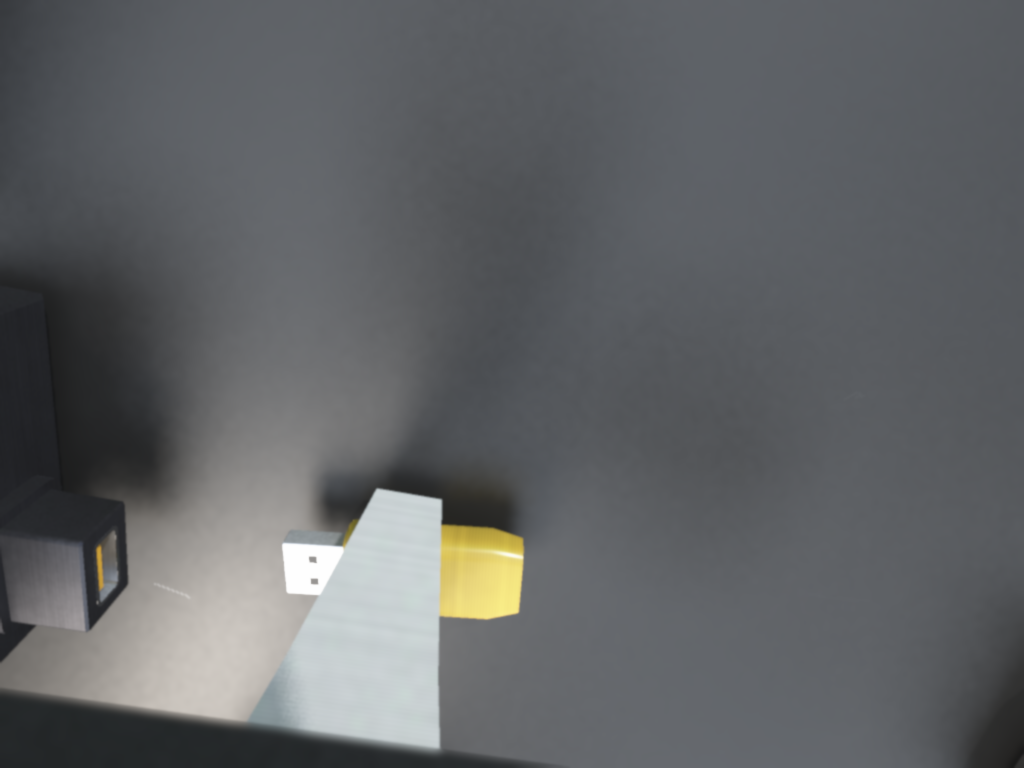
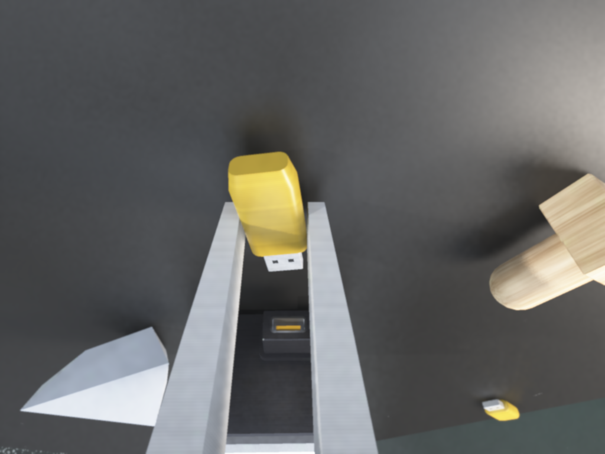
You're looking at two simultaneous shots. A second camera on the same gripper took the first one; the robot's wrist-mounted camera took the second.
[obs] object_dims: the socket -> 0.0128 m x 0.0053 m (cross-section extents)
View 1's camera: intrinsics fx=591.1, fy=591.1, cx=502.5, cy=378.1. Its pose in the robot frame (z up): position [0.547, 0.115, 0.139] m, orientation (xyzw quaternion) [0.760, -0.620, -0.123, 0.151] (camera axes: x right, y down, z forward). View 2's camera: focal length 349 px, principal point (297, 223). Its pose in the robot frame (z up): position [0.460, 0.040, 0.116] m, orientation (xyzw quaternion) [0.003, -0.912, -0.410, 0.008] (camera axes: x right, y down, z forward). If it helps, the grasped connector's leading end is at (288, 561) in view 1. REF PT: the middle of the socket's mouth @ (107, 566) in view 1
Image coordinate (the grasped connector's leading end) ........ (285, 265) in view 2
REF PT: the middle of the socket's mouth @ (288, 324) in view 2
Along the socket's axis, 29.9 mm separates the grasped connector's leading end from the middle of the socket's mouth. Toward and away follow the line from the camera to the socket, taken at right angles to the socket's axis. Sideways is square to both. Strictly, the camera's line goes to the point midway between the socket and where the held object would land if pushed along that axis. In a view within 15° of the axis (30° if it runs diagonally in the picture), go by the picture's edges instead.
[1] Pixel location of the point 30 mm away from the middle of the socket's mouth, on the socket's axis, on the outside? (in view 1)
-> (274, 592)
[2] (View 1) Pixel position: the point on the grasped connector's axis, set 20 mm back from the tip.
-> (389, 567)
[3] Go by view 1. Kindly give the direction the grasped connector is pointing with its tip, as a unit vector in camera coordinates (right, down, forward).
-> [-1.00, -0.06, -0.01]
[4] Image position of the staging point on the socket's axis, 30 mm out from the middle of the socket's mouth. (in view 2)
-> (287, 284)
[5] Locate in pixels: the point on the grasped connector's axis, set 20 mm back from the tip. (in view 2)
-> (275, 228)
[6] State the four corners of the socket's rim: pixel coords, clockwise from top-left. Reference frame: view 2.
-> (272, 318), (304, 318), (304, 330), (272, 330)
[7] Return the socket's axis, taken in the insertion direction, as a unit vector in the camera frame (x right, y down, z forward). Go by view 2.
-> [-0.01, 0.66, 0.75]
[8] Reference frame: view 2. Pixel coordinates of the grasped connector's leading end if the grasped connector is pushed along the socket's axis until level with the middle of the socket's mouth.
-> (286, 306)
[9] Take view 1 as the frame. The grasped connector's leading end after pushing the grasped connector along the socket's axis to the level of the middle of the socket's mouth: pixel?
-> (132, 535)
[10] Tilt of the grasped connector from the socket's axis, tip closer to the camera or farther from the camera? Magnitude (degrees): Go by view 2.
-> 1 degree farther
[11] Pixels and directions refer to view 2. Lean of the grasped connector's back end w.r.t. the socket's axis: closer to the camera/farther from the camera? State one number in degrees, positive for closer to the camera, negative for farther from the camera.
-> 1
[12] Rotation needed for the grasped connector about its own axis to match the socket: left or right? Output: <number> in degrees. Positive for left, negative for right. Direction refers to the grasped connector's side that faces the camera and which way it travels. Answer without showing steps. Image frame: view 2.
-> 0
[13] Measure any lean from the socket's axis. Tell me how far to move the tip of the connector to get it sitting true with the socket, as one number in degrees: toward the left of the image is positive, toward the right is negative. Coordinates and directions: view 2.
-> 8°
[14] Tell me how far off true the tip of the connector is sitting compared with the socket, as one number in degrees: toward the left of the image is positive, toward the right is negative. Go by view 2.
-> -8°
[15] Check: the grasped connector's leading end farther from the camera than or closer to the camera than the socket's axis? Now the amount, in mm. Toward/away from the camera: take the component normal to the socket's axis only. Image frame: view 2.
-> 7.8 mm farther
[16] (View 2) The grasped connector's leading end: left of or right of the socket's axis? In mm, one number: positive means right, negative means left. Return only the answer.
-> -0.5
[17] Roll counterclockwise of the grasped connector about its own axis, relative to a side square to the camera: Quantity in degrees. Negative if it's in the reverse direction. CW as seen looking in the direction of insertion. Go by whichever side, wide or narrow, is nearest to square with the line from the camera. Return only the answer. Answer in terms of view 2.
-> -13
